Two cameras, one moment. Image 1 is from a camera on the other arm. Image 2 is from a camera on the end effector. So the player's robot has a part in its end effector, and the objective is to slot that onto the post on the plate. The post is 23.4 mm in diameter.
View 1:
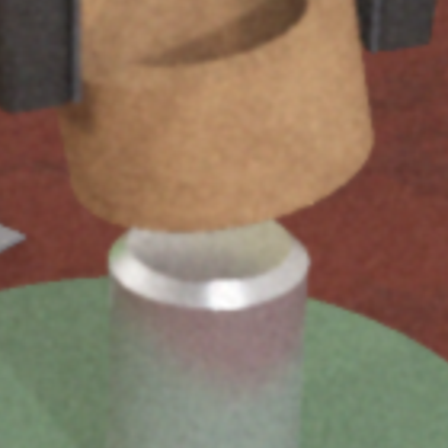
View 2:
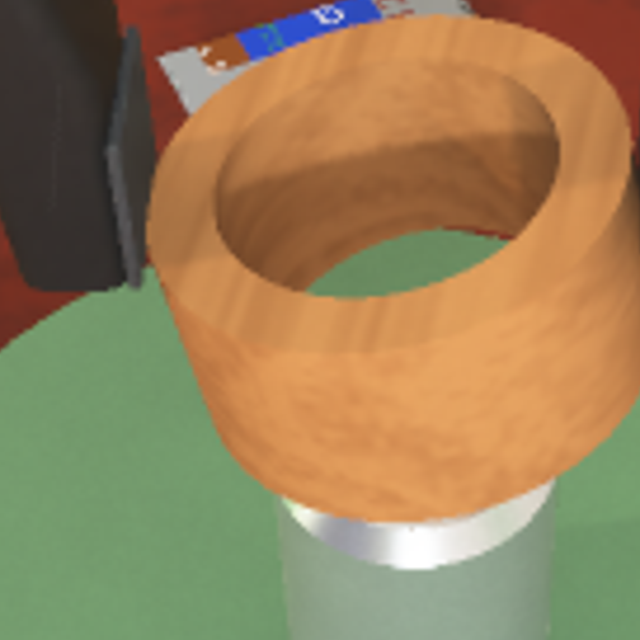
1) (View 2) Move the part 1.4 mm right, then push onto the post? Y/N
No. That move goes the wrong way. Tilt the part's back end 10° right and 4° toward the camera, pivoting on its leading end. Shift the part 1.4 mm left. Then push it straight on.
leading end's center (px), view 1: (222, 157)
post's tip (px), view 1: (209, 243)
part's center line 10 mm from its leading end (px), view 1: (209, 80)
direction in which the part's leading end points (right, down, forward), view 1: [0.12, 0.89, 0.44]
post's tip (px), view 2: (414, 430)
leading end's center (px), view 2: (430, 342)
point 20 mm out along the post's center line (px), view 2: (410, 263)
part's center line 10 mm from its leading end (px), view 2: (406, 249)
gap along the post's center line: 10.9 mm
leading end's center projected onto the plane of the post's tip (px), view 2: (432, 429)
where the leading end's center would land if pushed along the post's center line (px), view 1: (220, 240)
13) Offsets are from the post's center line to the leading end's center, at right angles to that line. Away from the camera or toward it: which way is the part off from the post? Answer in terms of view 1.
away
